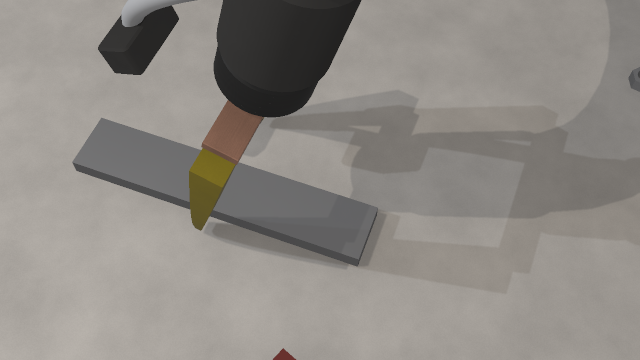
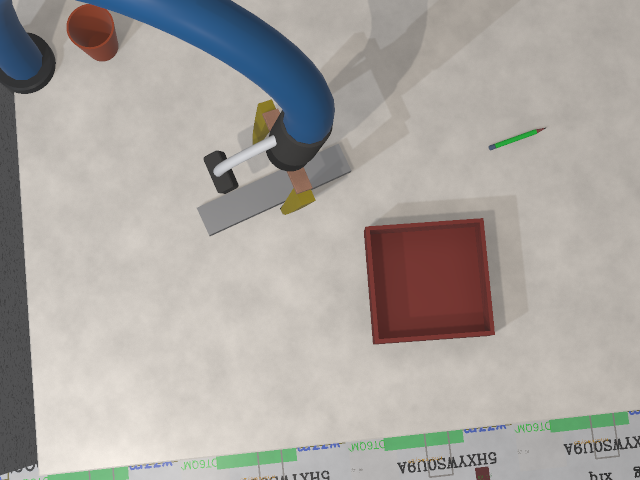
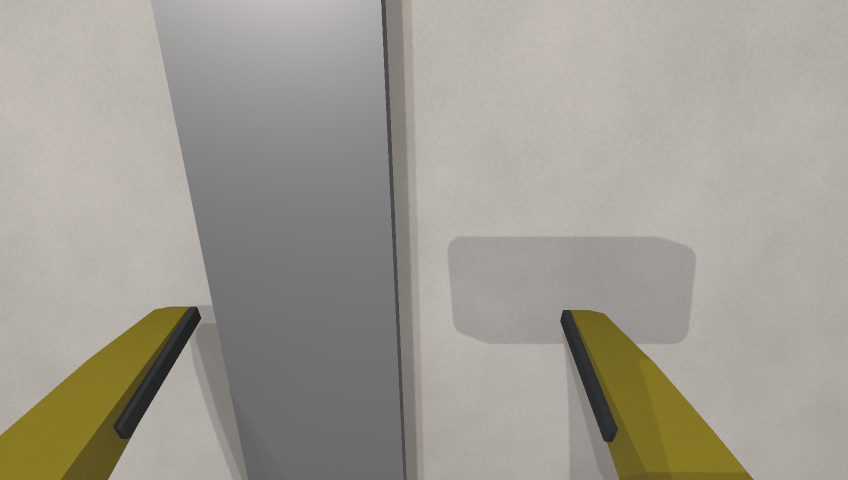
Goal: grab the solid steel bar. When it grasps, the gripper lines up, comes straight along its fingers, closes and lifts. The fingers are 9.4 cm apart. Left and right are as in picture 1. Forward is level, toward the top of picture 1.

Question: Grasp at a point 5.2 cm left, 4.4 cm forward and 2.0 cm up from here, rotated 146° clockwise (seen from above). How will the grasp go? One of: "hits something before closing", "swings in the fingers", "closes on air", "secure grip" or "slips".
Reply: closes on air
